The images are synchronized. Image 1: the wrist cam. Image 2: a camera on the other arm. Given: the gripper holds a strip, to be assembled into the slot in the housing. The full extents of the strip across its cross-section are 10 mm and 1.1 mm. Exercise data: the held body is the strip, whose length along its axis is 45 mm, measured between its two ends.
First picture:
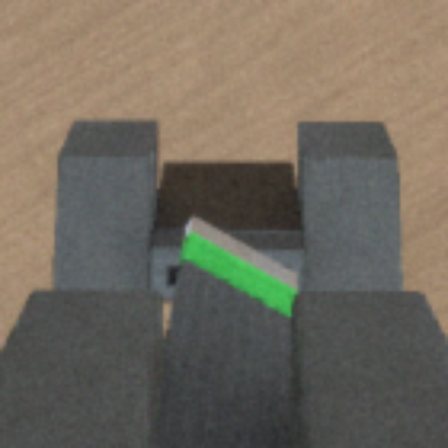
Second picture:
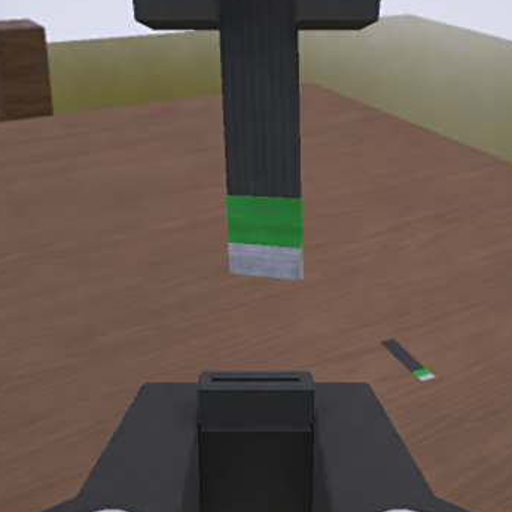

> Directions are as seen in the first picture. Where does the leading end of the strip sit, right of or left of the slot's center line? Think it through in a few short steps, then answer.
Tip at (242, 250), slot at (227, 277)
Gap along the axis ≈ 11.2 mm
Pushed straight in, it lands at (241, 209)
Its miss has a component of 14.7 px right
Scale that way ≈ 11.11 px/mm
Offset = 14.7 / 11.11 = 1.3 mm
Final answer: Right

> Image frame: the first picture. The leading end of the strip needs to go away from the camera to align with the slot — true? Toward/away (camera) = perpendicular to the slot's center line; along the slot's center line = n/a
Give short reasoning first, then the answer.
The first picture: tip at (242, 250), slot at (227, 277)
The second picture: tip at (265, 275), slot at (256, 378)
Let g be the gap along the axis, d the offset away from the first picture's camera, and s the offset to the right in the first picture
s ≈ 1.3 mm
In the first picture it looks -2.2 mm out along the axis: 0.34 g + 0.94 d - 0.01 s = -2.2
In the second picture it looks 12.9 mm out along the axis: 0.92 g - 0.38 d = 12.9
Solving: g = 11.4 mm, d = -6.4 mm
Final answer: Yes

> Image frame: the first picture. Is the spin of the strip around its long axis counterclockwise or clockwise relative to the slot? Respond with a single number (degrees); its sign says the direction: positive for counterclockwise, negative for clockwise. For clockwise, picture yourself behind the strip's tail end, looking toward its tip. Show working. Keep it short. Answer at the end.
Across its tip, its midline runs from (189, 220) to (294, 279)
Matched to the slot, that would run from (182, 249) to (303, 251)
So it's rolled about 30° clockwise
Final answer: -30

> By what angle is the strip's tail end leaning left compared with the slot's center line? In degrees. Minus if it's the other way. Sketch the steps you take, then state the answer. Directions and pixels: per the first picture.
Tip at (242, 250)
30 mm back along its center line: (228, 403)
If it were straight, that would be at (245, 402)
The difference has a component of 16.6 px left
At about 15.48 px/mm, that's 16.6 / 15.48 = 1.1 mm
Its tail end leans asin(1.1 / 30) = 2° that way, so its tip points right
Final answer: 2
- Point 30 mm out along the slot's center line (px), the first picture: (226, 420)
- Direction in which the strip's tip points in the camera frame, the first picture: [0.05, -0.28, 0.96]
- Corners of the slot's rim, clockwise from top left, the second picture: (213, 375), (298, 375), (299, 380), (212, 380)
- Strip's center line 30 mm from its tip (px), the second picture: (257, 20)
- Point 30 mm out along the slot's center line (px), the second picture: (256, 125)
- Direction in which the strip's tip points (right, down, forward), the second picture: [0.04, 0.95, 0.30]
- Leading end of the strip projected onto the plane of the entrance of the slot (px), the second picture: (265, 359)

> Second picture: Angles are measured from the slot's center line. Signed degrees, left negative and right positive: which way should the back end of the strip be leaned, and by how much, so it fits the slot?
+2°

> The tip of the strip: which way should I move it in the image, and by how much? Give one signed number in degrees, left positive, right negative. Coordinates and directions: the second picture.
2°
